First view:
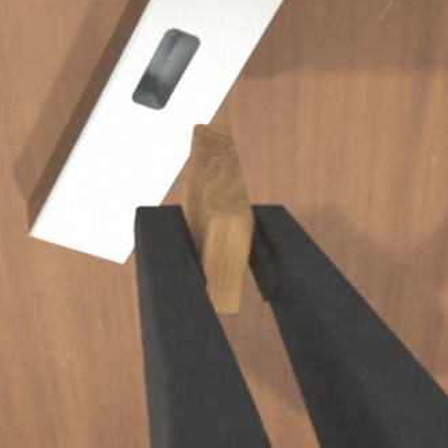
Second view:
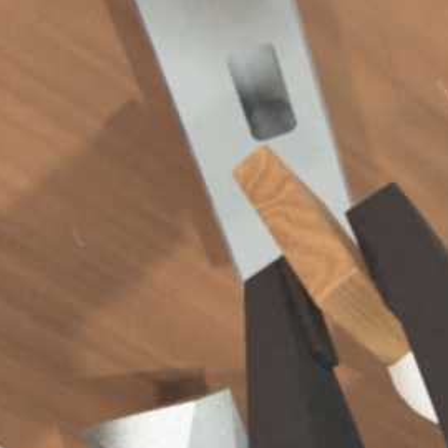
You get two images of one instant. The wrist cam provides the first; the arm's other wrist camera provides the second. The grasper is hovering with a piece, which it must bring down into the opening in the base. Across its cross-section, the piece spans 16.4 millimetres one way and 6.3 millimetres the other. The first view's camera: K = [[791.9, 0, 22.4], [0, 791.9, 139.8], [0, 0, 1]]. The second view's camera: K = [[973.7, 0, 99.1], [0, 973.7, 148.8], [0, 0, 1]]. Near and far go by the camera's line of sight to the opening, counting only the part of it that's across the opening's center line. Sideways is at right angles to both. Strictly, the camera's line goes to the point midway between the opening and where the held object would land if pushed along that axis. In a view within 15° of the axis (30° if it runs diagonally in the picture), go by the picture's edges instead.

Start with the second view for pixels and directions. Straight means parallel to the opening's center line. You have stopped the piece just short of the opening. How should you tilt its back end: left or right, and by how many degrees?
Left, 10°

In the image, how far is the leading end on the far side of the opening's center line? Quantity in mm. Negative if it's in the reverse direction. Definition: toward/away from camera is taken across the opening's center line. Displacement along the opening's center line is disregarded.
-2.4

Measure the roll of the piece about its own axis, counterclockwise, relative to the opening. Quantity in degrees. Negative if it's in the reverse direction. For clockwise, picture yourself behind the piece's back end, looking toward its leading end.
+21

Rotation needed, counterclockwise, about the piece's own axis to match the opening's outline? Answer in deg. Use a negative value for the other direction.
-21
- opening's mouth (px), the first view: (165, 70)
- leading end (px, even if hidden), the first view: (205, 165)
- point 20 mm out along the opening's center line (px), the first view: (186, 120)
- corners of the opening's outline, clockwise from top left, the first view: (168, 25), (204, 38), (162, 113), (127, 101)
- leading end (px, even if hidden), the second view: (279, 189)
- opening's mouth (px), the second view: (262, 93)
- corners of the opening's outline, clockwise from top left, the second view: (224, 56), (271, 39), (299, 129), (254, 144)
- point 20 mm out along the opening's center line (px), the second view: (287, 158)
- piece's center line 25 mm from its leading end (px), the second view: (357, 298)
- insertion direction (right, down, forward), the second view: [-0.04, -0.53, 0.85]
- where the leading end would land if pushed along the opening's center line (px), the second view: (244, 87)
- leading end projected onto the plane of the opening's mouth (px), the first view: (171, 84)

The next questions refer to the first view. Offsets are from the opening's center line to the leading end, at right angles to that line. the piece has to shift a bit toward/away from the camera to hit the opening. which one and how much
toward, 3.5 mm

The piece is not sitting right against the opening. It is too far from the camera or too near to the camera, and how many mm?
Too far from the camera, by 3.5 mm.
